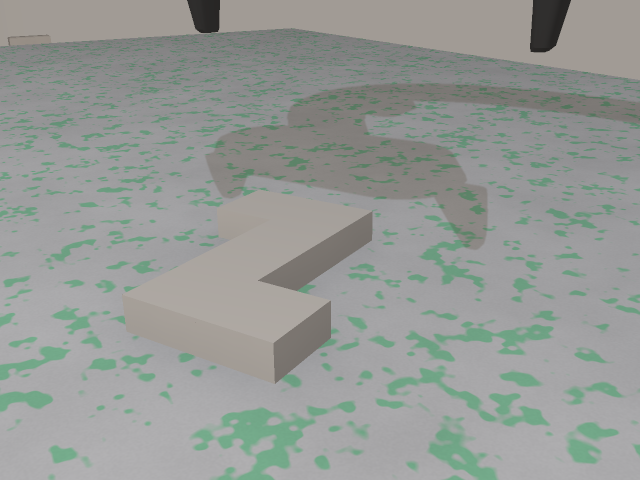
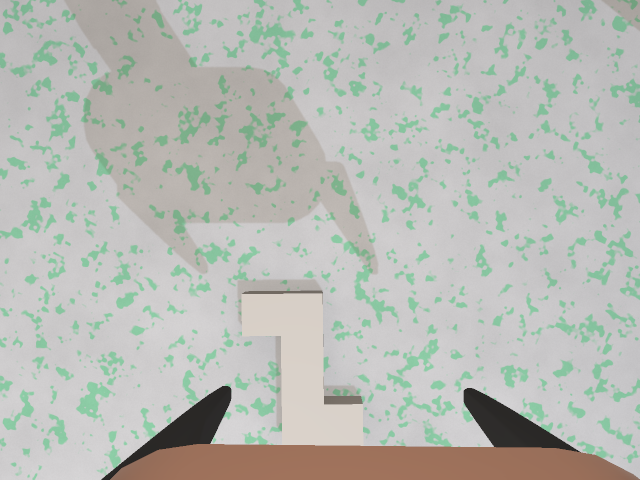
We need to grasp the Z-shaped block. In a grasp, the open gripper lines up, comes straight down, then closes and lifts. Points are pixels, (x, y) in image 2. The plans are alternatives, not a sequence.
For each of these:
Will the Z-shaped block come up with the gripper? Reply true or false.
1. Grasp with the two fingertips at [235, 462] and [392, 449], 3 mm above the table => false
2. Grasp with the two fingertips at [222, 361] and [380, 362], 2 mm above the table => true
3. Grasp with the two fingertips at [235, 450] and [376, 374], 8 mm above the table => true
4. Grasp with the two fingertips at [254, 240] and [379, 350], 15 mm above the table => false
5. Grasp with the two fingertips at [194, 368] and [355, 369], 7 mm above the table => true
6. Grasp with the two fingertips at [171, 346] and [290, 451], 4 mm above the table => false
